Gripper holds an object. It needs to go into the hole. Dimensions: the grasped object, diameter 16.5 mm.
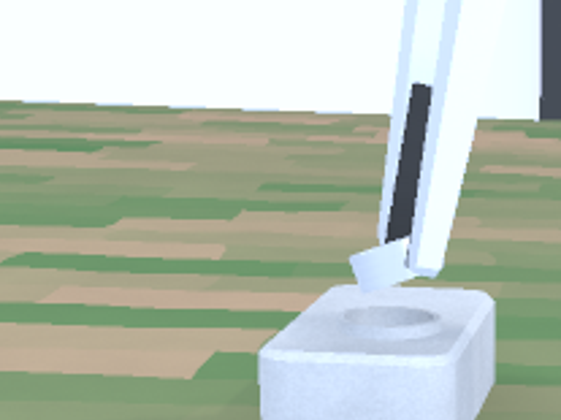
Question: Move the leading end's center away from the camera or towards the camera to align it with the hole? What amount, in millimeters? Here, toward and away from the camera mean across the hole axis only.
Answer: Can't tell exactly from this view: somewhere between 7.0 mm towards and 4.0 mm away. I'd look again from closer, or from another side.
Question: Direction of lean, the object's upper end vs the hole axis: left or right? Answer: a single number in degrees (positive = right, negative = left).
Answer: -19
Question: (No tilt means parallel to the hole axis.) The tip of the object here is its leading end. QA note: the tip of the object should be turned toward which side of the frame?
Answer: Left
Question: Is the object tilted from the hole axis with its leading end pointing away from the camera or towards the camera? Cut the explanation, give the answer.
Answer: Towards
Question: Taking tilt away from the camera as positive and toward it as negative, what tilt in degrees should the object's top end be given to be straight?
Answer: -9°
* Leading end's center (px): (403, 279)
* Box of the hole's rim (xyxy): [343, 307, 433, 325]
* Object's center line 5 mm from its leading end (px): (394, 254)
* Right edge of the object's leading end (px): (444, 265)
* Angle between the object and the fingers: 31°
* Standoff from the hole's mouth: 7.0 mm
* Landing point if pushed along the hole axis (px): (403, 316)
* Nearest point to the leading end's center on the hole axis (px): (388, 279)
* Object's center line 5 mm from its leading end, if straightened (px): (403, 253)
